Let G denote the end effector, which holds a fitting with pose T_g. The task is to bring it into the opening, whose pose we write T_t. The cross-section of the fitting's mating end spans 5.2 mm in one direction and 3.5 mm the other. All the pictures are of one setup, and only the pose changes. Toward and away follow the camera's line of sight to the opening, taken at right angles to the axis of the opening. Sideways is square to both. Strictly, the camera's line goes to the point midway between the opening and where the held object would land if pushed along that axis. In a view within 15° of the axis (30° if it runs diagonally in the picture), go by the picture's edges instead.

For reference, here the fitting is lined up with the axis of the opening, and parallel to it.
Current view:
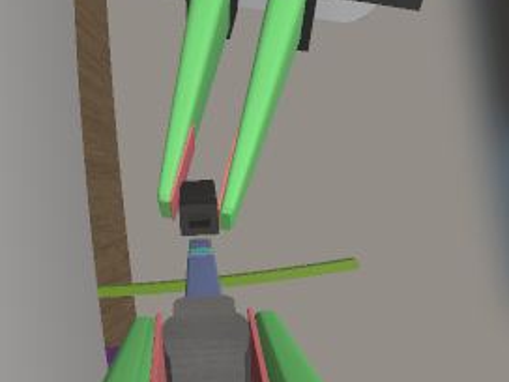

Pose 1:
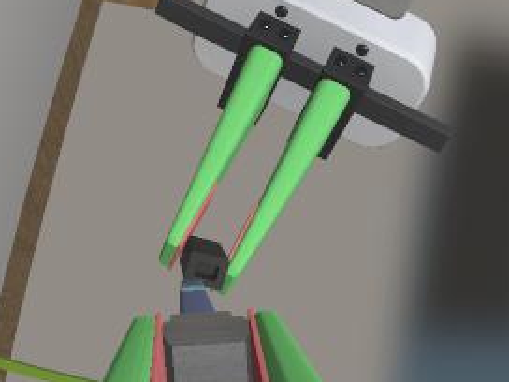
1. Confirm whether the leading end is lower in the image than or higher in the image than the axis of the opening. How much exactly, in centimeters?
0.12 cm lower

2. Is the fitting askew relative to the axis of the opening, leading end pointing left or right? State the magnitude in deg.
1 degree right

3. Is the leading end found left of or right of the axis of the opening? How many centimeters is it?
0.45 cm left

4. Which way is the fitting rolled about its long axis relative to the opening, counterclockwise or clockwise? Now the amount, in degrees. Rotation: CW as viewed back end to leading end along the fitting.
19 degrees counterclockwise
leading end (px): [191, 286]

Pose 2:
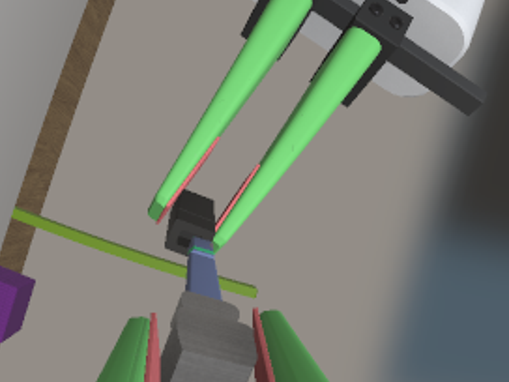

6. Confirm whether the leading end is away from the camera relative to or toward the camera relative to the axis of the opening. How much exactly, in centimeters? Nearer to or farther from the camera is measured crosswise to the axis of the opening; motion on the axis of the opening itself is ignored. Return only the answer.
0.06 cm toward

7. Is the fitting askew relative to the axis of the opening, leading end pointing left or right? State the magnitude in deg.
2 degrees left

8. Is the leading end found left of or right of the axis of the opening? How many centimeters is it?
0.26 cm right

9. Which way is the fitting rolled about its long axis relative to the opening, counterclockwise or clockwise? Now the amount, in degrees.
3 degrees counterclockwise
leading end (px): [200, 245]

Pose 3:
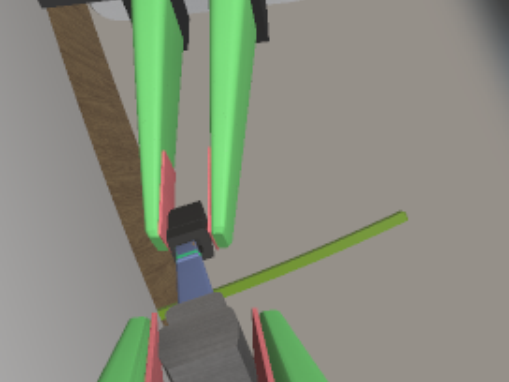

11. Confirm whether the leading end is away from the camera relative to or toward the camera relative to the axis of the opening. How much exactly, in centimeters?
0.41 cm toward

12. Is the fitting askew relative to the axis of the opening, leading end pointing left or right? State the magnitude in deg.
2 degrees left

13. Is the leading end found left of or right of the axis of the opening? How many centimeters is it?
0.09 cm left

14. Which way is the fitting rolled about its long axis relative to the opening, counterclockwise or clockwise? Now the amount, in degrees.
1 degree counterclockwise
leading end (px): [187, 249]

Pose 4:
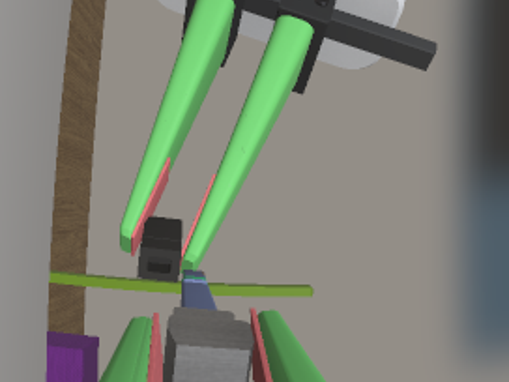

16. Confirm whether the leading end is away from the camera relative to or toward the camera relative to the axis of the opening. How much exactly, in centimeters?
0.07 cm away

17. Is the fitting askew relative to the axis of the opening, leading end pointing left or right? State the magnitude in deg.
2 degrees left

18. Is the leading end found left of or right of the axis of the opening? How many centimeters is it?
0.82 cm right

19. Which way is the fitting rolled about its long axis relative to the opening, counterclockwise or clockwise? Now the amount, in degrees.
0 degrees
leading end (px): [193, 276]

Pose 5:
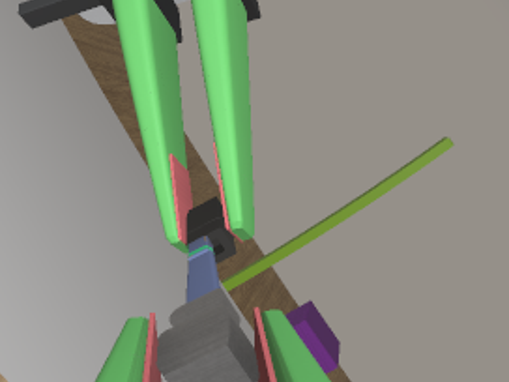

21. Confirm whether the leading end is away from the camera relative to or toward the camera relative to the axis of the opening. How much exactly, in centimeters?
0.59 cm toward

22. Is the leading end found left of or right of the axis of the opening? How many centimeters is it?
0.26 cm left

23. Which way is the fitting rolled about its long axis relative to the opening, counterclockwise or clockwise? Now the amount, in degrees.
1 degree clockwise
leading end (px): [200, 245]

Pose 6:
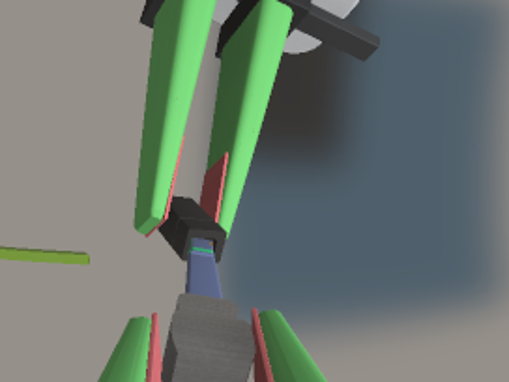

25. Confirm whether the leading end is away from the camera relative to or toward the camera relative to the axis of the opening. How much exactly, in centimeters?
0.22 cm toward

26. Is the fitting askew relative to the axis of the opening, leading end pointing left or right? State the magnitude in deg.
13 degrees right

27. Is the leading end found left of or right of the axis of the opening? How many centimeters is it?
0.06 cm left

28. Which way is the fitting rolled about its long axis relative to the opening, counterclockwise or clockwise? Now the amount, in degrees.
2 degrees counterclockwise
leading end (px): [200, 245]

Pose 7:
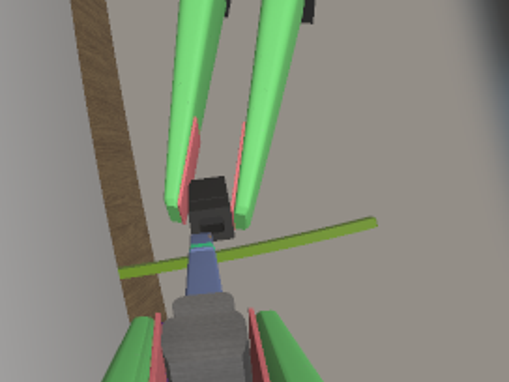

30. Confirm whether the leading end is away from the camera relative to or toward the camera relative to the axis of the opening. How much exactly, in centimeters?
0.23 cm away

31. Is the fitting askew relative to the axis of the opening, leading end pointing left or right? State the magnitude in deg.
1 degree right

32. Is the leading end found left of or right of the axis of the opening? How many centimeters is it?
0.27 cm left

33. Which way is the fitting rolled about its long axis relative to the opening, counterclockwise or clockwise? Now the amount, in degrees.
1 degree clockwise
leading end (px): [201, 239]
